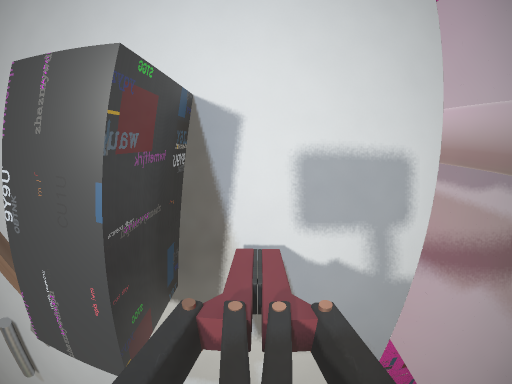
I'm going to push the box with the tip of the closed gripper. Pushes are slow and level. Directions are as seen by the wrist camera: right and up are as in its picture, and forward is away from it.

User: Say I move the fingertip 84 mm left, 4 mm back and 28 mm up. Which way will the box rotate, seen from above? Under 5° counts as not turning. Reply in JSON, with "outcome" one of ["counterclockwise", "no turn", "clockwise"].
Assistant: {"outcome": "clockwise"}

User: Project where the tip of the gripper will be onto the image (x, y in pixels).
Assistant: [98, 204]

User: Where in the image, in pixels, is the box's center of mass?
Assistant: [105, 208]

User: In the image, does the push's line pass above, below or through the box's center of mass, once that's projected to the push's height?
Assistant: Below it
